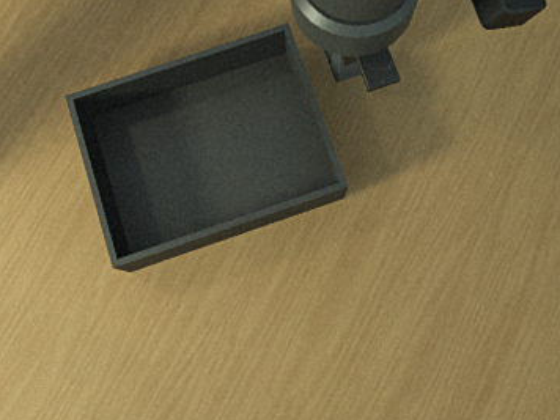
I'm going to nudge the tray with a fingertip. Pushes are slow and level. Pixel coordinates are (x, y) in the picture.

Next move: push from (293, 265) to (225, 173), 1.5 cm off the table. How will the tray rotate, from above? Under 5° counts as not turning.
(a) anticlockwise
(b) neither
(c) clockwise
b

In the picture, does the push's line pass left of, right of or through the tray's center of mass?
Through it

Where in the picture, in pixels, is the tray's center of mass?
(210, 150)

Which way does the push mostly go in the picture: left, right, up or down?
up
